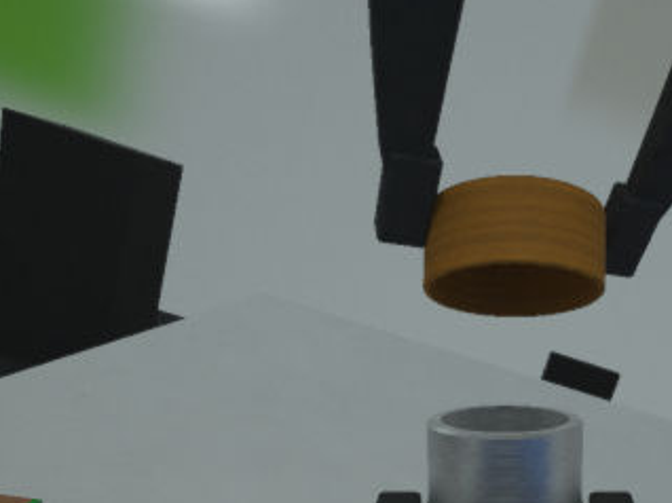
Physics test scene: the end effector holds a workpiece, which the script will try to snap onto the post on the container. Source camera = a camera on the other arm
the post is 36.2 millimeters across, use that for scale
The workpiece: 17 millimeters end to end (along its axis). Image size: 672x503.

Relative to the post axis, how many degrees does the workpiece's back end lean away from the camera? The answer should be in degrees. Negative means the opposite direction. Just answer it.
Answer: +18

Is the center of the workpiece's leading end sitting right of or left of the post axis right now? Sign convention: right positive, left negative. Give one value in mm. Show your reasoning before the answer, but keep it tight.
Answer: Leading end at (513, 293), post at (505, 417)
Gap along the axis ≈ 28.1 mm
Pushed straight on, it lands at (513, 418)
Its miss has a component of 8.5 px right
Scale that way ≈ 4.34 px/mm
Offset = 8.5 / 4.34 = 2.0 mm
Answer: +2.0
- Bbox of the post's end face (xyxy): [429, 404, 580, 435]
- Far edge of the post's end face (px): (505, 404)
